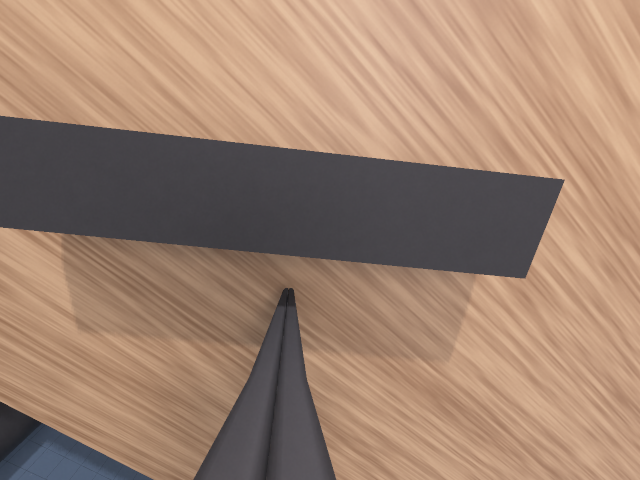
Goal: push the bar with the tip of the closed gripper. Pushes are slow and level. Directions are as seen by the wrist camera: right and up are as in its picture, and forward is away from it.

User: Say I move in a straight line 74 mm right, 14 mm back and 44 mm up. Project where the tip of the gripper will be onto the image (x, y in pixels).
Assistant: (437, 206)

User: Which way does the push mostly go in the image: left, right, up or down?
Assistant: right

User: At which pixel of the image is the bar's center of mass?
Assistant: (280, 198)

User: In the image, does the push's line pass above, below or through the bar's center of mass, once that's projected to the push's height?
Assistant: Below it

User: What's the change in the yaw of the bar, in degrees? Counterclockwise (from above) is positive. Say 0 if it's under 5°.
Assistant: 11
